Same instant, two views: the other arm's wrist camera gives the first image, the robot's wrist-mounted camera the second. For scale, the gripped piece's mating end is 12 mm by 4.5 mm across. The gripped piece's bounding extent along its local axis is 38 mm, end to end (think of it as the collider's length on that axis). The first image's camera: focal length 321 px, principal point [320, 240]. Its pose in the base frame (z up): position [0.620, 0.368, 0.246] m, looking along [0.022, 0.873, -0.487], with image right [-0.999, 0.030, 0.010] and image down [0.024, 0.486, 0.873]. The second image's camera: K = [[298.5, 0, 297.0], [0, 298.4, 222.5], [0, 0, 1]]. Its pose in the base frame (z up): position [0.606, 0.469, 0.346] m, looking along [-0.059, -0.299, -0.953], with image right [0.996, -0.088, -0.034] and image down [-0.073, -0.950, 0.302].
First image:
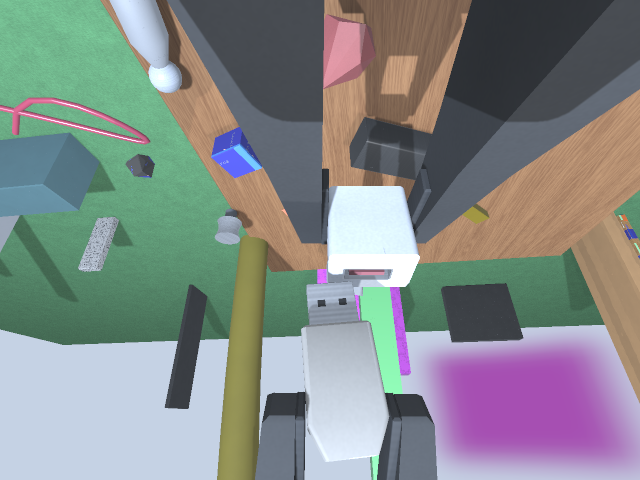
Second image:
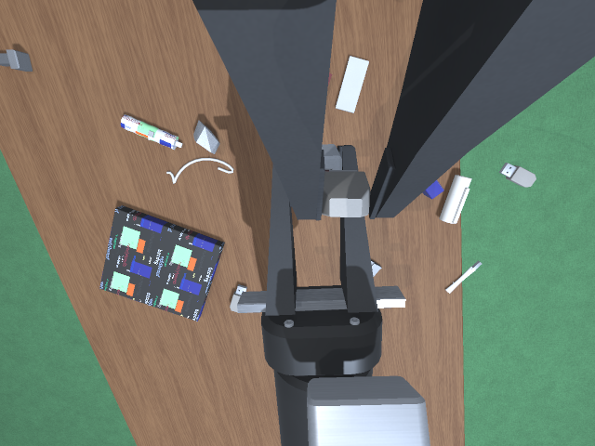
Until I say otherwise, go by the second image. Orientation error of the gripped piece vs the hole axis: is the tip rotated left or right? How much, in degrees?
right, 5°
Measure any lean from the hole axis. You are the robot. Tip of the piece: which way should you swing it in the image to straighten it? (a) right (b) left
b
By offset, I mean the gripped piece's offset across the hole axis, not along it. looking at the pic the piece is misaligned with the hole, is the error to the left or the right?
to the right
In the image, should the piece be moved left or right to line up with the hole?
Left
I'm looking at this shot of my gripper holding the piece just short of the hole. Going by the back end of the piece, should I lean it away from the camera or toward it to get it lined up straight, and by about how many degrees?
Away from the camera, 3°
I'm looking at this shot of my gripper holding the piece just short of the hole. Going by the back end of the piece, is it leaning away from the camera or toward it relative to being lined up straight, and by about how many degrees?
Toward the camera, 3°
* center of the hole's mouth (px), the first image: [367, 274]
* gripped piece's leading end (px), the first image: [329, 286]
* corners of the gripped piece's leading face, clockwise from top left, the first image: [306, 283], [352, 280], [350, 288], [306, 292]
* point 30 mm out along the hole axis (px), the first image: [380, 395]
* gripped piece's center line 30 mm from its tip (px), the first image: [345, 413]
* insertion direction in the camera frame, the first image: [0.00, -0.79, 0.61]
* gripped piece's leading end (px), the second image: [342, 175]
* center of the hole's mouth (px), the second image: [318, 175]
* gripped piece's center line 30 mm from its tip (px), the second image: [344, 199]
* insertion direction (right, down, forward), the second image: [0.02, -0.44, 0.90]
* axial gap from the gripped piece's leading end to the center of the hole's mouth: 3.4 mm
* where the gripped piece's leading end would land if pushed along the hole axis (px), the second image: [342, 172]
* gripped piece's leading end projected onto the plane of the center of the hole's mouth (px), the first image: [328, 275]
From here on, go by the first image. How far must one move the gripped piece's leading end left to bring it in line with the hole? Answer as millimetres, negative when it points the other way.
-10.4
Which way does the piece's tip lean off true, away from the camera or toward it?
Toward
